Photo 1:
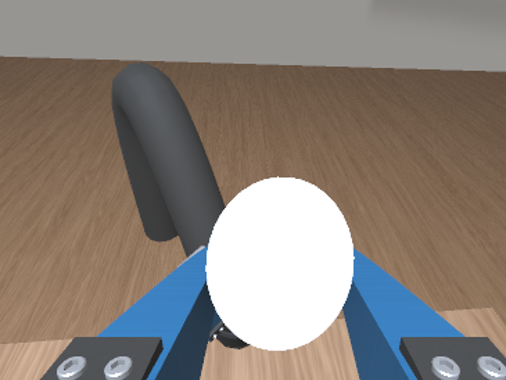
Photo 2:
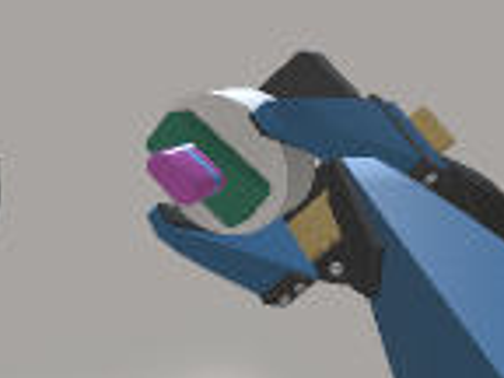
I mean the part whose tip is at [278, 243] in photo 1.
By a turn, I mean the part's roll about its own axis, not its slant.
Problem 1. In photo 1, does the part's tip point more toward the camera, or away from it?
away
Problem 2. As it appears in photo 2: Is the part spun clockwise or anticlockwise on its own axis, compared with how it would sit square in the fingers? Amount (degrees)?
7° anticlockwise
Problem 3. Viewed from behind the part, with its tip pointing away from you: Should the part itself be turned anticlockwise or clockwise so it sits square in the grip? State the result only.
anticlockwise
